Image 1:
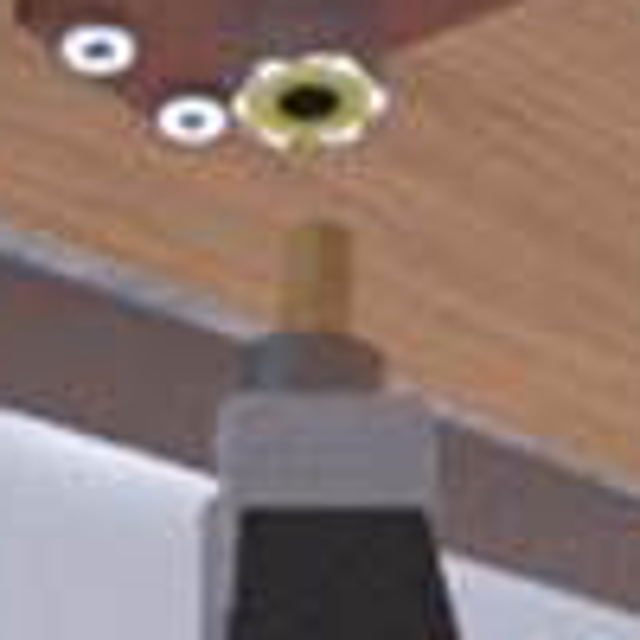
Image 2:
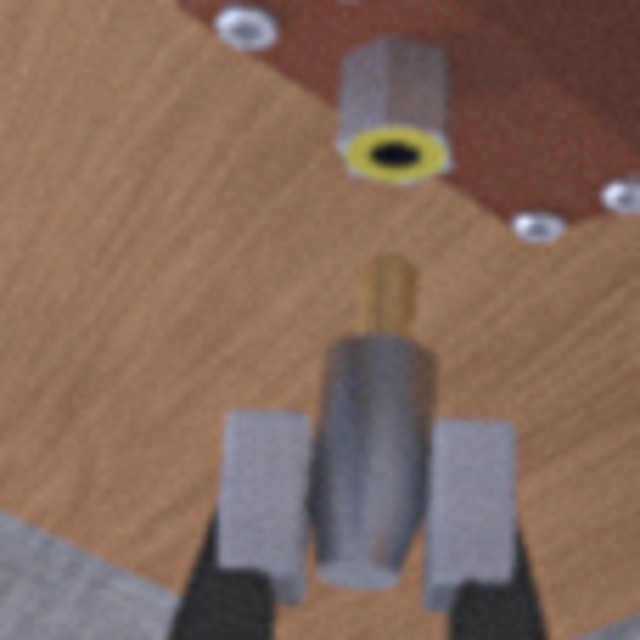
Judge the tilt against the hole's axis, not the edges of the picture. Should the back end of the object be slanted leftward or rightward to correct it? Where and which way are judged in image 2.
It should be slanted rightward.
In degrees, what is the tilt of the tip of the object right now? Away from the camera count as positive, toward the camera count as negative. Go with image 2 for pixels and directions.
+5°
